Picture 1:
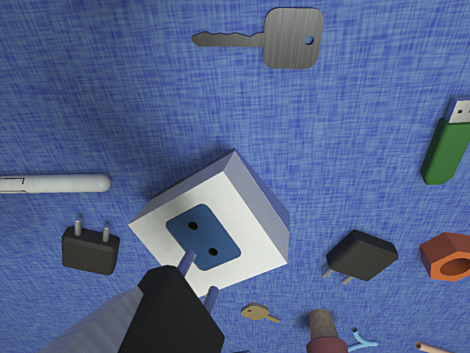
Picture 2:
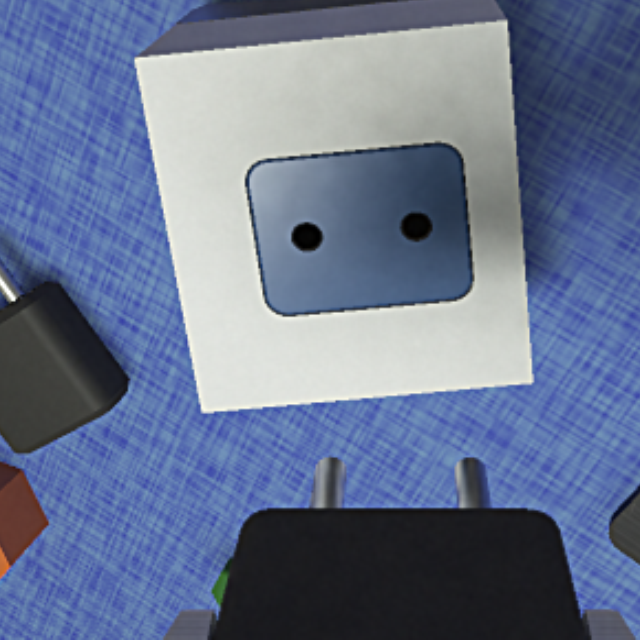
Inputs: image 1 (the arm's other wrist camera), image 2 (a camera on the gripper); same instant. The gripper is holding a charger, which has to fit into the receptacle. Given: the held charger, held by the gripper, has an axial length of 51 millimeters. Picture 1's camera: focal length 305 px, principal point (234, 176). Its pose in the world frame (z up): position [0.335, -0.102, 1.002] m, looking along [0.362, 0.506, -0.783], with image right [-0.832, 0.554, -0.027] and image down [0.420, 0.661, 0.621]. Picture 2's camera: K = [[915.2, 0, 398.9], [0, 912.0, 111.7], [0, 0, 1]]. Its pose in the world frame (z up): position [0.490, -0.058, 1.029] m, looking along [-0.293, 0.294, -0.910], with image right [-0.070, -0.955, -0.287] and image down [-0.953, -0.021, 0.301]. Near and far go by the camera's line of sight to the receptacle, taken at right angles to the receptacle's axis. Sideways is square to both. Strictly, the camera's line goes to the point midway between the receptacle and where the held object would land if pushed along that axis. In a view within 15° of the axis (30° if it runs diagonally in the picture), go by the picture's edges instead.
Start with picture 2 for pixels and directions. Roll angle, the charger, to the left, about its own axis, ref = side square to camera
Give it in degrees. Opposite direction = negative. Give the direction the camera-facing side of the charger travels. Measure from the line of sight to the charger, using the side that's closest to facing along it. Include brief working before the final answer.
Across its leading end, its midline runs from (315, 468) to (485, 469)
Square to the camera, that would run from (315, 468) to (485, 469)
So it's rolled about 0°
Final answer: 0
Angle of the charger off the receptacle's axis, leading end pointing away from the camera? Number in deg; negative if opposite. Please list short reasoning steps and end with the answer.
Leading end at (400, 468)
20 mm back along its center line: (400, 574)
If it were straight, that would be at (400, 582)
The difference has a component of 7.7 px nearer to the camera
At about 7.0 px/mm, that's 7.7 / 7.0 = 1.1 mm
Its back end leans asin(1.1 / 20) = 3° that way, so its leading end points further from the camera
Final answer: 3
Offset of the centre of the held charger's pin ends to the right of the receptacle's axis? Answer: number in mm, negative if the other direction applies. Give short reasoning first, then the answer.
Leading end at (400, 468), receptacle at (361, 232)
Gap along the axis ≈ 39.4 mm
Pushed straight in, it lands at (400, 323)
Its miss has a component of 42.3 px to the right
Scale that way ≈ 5.7 px/mm
Offset = 42.3 / 5.7 = 7.4 mm
Final answer: 7.4
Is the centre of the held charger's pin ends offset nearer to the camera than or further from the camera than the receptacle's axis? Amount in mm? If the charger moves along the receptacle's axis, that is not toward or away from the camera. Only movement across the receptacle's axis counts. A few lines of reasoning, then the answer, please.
Picture 2: leading end at (400, 468), receptacle at (361, 232)
Picture 1: leading end at (203, 271), receptacle at (203, 239)
Let g be the gap along the axis, d the offset away from picture 2's camera, and s the offset to the right in picture 2
s ≈ 7.4 mm
In picture 2 it looks 31.6 mm out along the axis: 0.41 g + 0.91 d - 0.05 s = 31.6
In picture 1 it looks 11.4 mm out along the axis: 0.64 g - 0.58 d - 0.5 s = 11.4
Solving: g = 39.4 mm, d = 17.4 mm
Final answer: further, 17.4 mm
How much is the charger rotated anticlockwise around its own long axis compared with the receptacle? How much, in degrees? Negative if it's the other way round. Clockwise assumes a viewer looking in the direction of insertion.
-6
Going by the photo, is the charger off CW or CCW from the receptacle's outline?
It's off 6° CW.
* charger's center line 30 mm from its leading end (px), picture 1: (171, 338)
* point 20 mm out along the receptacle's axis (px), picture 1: (191, 263)
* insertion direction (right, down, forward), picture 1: [0.19, -0.41, 0.89]
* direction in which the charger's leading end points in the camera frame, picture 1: [0.24, -0.43, 0.87]
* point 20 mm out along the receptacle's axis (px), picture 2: (356, 285)
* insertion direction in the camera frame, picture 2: [0.00, -0.28, 0.96]
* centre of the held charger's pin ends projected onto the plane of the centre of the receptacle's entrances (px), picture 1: (225, 219)
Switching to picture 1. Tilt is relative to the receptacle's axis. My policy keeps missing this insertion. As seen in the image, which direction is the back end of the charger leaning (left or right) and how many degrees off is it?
Left, 2 degrees
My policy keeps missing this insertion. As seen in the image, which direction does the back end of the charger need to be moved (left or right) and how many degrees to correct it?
Right, 2 degrees
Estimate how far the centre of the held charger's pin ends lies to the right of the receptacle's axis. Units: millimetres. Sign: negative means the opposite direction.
6.3
